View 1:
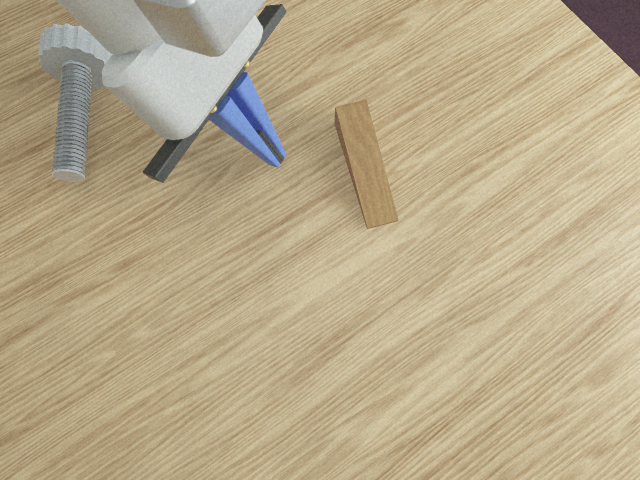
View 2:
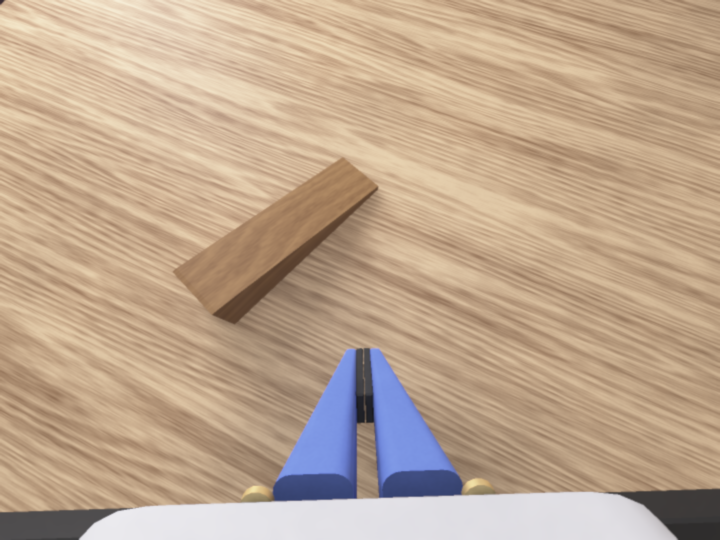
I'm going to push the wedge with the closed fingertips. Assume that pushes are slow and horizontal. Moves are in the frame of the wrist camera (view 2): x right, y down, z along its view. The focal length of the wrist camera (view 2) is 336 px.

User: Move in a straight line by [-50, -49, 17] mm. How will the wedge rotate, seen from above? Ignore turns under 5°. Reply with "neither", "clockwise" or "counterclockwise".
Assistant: clockwise
